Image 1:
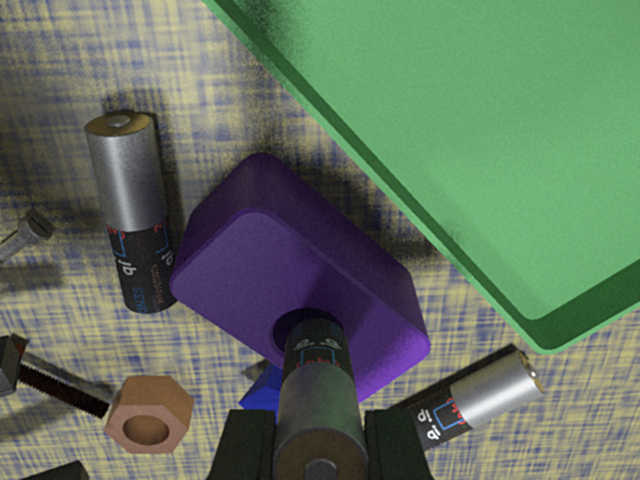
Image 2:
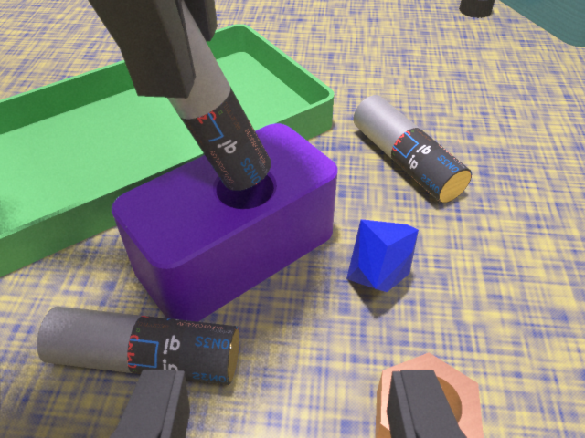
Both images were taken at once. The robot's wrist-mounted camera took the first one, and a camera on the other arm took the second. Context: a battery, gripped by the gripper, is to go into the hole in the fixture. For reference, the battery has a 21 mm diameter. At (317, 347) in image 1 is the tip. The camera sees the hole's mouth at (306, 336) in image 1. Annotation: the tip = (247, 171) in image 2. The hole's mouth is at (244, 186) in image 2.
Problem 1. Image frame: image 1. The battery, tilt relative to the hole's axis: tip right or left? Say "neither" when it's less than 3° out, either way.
neither
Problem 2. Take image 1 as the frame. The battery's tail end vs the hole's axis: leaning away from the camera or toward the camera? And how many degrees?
Toward, 22°
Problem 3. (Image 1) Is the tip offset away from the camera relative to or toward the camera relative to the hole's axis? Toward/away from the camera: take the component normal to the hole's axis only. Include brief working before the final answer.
Image 1: tip at (317, 347), hole at (306, 336)
Image 2: tip at (247, 171), hole at (244, 186)
Let g be the gap along the axis, d the offset away from image 1's camera, and s the offset to the right in image 1
s ≈ 3.3 mm
In image 1 it looks 3.8 mm out along the axis: 0.67 g + 0.74 d - 0.01 s = 3.8
In image 2 it looks 1.5 mm across the axis (right is positive): 0.97 d + 0.23 s = 1.5
Solving: g = 4.9 mm, d = 0.8 mm
Answer: Away
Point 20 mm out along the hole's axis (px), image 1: (307, 380)
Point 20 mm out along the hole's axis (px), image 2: (241, 147)
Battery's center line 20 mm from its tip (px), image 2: (224, 133)
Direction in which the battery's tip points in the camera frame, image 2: [0.37, 0.65, 0.66]
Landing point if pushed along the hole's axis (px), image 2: (248, 180)
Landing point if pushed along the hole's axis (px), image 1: (316, 337)
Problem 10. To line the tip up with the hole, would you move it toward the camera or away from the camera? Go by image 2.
Toward
